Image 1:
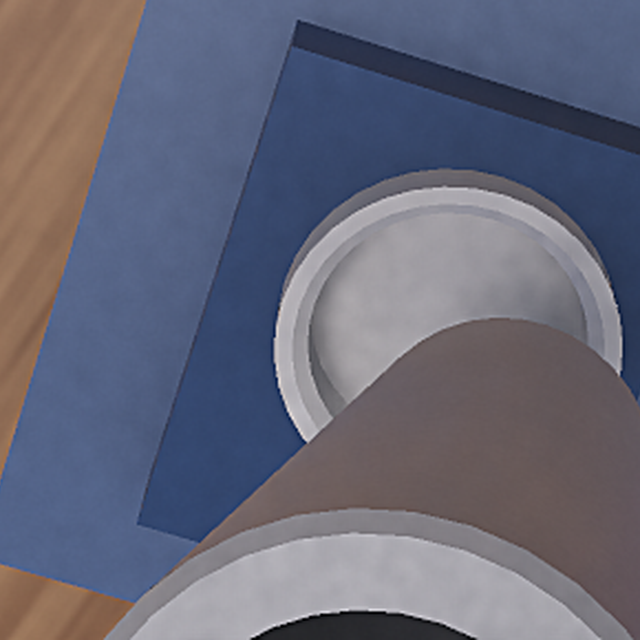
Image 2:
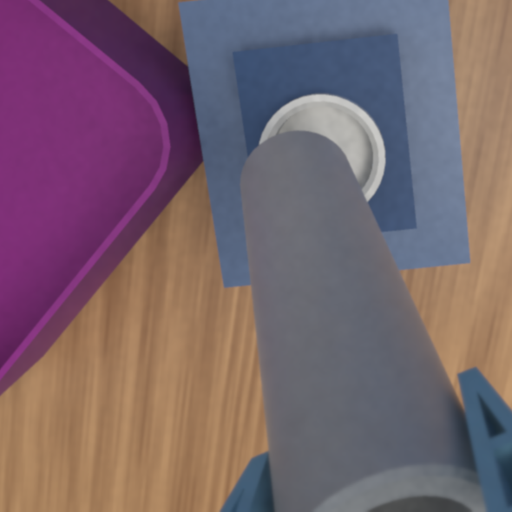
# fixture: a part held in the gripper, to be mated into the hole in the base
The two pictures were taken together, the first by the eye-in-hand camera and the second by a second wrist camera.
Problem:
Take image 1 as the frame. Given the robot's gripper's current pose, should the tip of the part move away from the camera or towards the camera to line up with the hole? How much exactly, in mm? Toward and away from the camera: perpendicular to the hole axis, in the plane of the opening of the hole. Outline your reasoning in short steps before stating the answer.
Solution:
Tip at (502, 471), hole at (448, 351)
Gap along the axis ≈ 33.3 mm
Pushed straight in, it lands at (489, 351)
Its miss has a component of 3.4 px away from the camera
Scale that way ≈ 6.87 px/mm
Offset = 3.4 / 6.87 = 0.5 mm
Answer: towards, 0.5 mm

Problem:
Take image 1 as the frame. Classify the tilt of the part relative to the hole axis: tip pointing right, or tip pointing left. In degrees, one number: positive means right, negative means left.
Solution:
+4

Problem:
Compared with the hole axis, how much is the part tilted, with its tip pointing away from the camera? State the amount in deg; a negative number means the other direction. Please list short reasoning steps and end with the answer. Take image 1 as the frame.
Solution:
If it were straight, the part would be seen about 28° from end-on
It's seen about 9° from end-on
Its tail end leans 28 - 9 = 19° towards the camera, so its tip points away from the camera
Answer: +19

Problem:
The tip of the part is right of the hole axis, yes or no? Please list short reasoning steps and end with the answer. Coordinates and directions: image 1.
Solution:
Tip at (502, 471), hole at (448, 351)
Gap along the axis ≈ 33.3 mm
Pushed straight in, it lands at (489, 351)
Its miss has a component of 40.8 px right
Scale that way ≈ 7.41 px/mm
Offset = 40.8 / 7.41 = 5.5 mm
Answer: yes
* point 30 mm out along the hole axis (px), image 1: (454, 457)
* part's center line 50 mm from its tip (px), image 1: (473, 556)
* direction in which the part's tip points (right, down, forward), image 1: [0.11, 0.10, 0.99]
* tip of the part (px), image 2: (297, 182)
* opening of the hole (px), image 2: (321, 158)
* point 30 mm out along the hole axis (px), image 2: (313, 173)
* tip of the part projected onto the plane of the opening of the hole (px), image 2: (308, 164)

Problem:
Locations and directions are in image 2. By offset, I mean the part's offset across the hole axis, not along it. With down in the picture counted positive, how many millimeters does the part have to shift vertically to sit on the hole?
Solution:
-2.3 mm

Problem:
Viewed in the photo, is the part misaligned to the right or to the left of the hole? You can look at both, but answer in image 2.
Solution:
Left

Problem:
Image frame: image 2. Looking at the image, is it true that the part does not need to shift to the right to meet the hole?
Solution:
No
